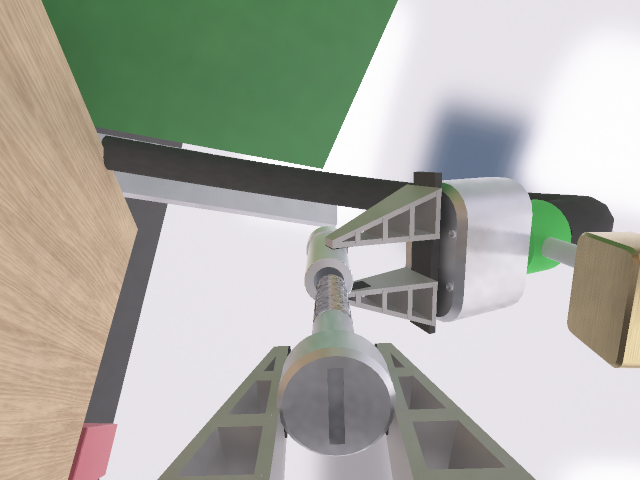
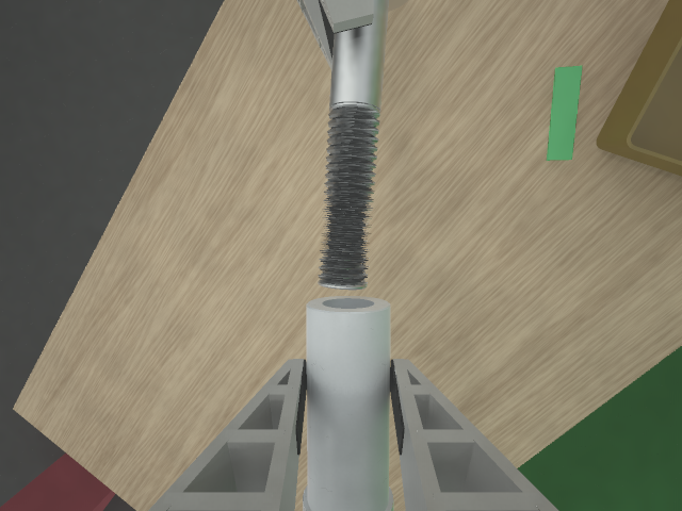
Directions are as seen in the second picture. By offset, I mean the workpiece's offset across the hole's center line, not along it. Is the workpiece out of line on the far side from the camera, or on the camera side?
On the camera side, 1 mm.
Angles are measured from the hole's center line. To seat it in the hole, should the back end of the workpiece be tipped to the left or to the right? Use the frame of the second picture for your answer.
left
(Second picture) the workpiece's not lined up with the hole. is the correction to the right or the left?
to the right
